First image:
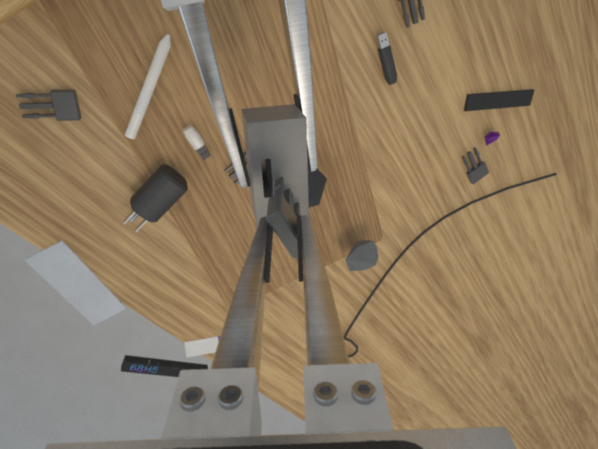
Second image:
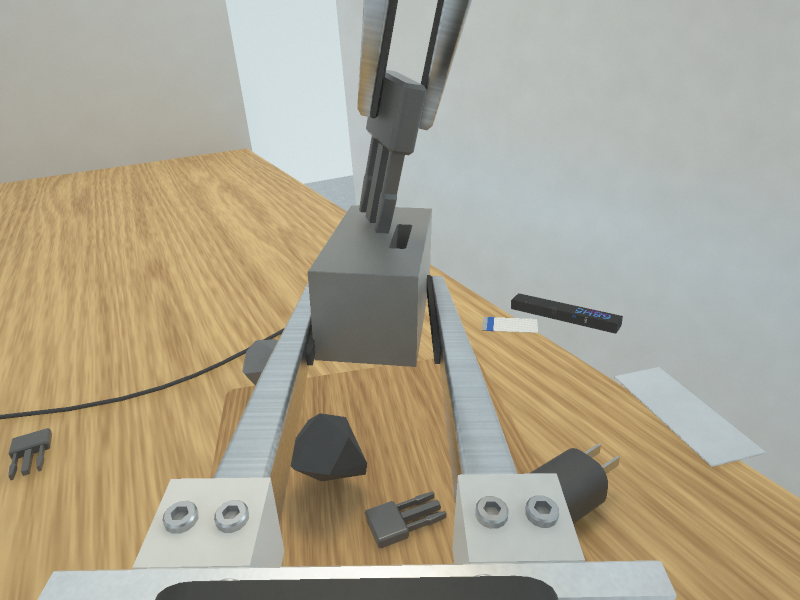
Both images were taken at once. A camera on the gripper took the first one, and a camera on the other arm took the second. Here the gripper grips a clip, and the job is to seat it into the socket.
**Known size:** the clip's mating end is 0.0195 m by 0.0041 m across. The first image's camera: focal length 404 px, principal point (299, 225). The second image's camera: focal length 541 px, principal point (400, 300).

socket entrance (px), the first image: (267, 178)
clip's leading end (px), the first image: (287, 192)
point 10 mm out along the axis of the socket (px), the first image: (270, 187)
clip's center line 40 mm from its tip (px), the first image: (287, 235)
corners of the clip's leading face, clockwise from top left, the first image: (274, 180), (282, 176), (300, 204), (292, 208)
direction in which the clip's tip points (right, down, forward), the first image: [-0.02, -0.50, 0.86]
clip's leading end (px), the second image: (373, 221)
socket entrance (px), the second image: (401, 235)
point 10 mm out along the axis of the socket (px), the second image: (401, 201)
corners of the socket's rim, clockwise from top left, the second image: (397, 224), (412, 224), (405, 249), (388, 248)
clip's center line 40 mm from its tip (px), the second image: (399, 80)
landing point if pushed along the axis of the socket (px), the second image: (373, 225)
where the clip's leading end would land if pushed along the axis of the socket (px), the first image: (287, 191)

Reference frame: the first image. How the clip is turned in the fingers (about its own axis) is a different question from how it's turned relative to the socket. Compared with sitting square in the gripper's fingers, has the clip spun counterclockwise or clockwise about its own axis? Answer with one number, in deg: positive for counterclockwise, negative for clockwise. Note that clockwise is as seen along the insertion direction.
27

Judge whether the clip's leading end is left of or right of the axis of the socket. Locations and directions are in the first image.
right

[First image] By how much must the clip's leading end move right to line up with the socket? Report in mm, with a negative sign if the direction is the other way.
-6.5

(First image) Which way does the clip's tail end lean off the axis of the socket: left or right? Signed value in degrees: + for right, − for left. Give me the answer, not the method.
-11

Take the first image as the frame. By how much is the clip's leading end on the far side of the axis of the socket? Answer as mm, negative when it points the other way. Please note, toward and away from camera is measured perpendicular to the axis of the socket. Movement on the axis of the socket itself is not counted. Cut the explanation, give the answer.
10.4

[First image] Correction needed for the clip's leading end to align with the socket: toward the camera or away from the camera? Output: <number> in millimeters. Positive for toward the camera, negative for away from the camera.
10.4

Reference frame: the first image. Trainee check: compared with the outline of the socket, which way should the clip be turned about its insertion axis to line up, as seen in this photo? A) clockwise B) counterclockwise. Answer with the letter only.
A

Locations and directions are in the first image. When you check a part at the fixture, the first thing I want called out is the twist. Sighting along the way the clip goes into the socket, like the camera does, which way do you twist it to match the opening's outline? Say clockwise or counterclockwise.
clockwise

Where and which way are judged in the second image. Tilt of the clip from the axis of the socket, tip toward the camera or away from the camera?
away
